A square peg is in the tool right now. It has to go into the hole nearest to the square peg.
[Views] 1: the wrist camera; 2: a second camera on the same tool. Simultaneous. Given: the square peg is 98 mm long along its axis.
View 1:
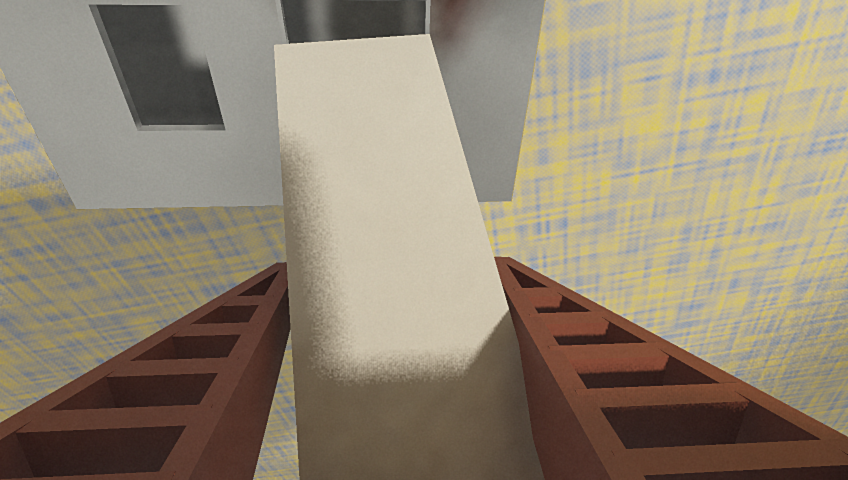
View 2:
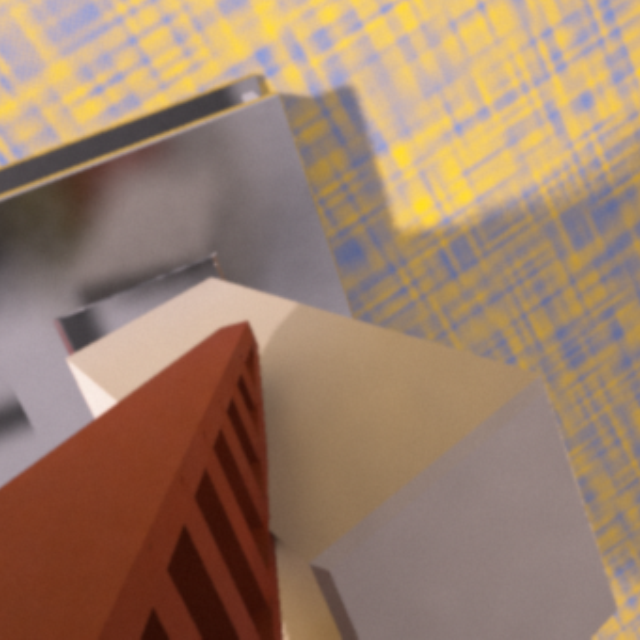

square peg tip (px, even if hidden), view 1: (356, 93)
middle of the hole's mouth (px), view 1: (358, 72)
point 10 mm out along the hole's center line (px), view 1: (356, 88)
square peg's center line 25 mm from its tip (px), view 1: (369, 171)
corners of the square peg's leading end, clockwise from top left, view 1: (280, 45), (423, 35), (416, 131), (301, 142)
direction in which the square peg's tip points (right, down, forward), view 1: [-0.18, -0.85, 0.49]
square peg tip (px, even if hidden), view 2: (172, 384)
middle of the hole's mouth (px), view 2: (166, 355)
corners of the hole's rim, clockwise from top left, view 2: (58, 322), (212, 258), (263, 385), (121, 448)
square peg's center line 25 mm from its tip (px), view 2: (219, 415)
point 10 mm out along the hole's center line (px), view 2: (170, 377)
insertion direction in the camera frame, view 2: [-0.28, -0.28, 0.92]
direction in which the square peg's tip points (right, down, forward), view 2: [-0.52, -0.02, 0.85]
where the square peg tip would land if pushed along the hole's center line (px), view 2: (165, 355)
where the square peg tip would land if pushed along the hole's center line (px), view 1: (358, 72)

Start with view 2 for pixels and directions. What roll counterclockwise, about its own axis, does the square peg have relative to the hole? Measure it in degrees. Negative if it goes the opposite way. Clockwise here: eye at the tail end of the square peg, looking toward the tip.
0

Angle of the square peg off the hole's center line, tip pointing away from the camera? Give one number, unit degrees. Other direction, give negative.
12

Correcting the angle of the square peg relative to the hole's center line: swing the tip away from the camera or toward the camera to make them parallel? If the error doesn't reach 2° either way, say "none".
toward

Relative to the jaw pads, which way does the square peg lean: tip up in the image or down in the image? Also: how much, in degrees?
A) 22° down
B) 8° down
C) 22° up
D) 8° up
B

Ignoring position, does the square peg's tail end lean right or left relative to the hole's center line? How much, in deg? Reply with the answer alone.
17° right

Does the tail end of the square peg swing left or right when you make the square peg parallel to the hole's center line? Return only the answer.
left
